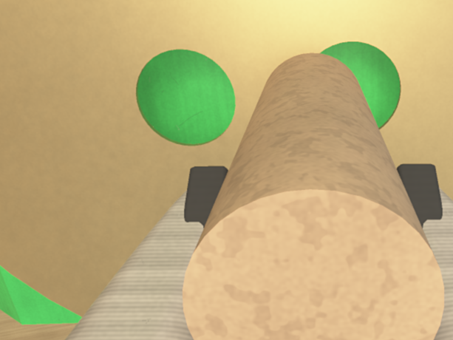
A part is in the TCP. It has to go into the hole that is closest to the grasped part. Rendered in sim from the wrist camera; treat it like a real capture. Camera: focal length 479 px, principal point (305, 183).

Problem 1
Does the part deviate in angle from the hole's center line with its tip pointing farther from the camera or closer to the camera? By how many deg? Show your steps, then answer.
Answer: Tip at (312, 104)
50 mm back along its center line: (312, 171)
If it were straight, that would be at (313, 183)
The difference has a component of 12.2 px closer to the camera
At about 4.83 px/mm, that's 12.2 / 4.83 = 2.5 mm
Its tail end leans asin(2.5 / 50) = 3° that way, so its tip points farther from the camera
Answer: Farther, 3°
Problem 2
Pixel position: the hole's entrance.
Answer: (350, 92)
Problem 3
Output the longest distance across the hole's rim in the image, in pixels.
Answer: 101 px
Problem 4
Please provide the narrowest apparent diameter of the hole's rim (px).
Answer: 97 px
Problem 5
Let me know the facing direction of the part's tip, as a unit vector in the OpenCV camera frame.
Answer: [0.01, -0.40, 0.92]
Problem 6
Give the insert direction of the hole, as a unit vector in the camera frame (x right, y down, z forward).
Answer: [0.01, -0.44, 0.90]
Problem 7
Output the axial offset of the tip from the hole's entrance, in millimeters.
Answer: 8.0 mm
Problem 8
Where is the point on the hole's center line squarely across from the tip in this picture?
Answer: (352, 100)
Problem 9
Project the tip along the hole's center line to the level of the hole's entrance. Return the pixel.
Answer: (312, 96)
